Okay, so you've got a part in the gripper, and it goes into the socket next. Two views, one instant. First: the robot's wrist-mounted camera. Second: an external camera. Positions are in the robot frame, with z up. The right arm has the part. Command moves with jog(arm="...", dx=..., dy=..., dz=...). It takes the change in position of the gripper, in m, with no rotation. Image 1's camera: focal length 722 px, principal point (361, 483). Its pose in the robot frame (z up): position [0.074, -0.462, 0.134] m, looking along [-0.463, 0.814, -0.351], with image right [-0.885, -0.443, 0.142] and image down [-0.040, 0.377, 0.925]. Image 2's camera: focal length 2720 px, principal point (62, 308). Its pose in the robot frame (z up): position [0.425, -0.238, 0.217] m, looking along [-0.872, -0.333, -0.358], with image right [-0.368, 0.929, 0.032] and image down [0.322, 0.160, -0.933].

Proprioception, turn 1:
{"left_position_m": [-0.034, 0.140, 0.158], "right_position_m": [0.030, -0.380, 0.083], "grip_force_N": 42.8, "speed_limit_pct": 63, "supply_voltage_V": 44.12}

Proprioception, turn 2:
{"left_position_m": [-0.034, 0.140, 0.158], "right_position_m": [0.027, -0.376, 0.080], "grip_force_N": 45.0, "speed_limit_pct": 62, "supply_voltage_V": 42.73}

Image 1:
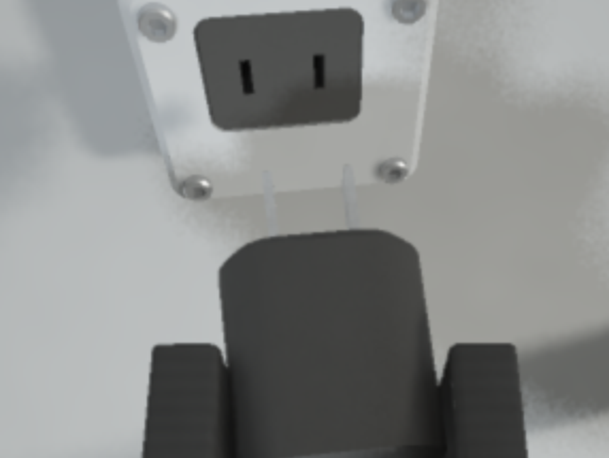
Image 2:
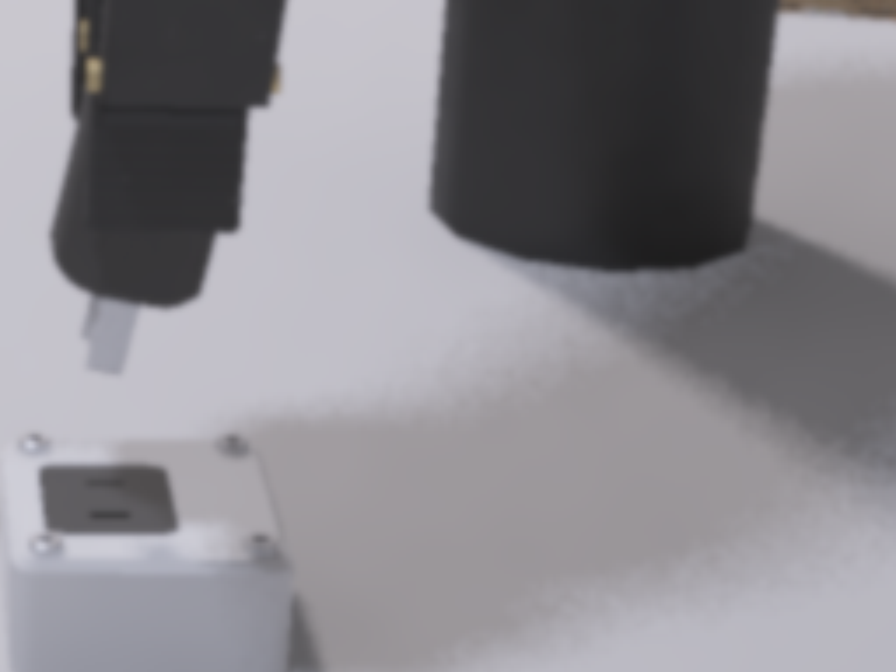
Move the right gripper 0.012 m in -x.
jog(arm="right", dx=-0.012, dy=0.000, dz=0.000)
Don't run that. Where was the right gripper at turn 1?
[0.030, -0.380, 0.083]
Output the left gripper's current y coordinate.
0.140
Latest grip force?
45.0 N
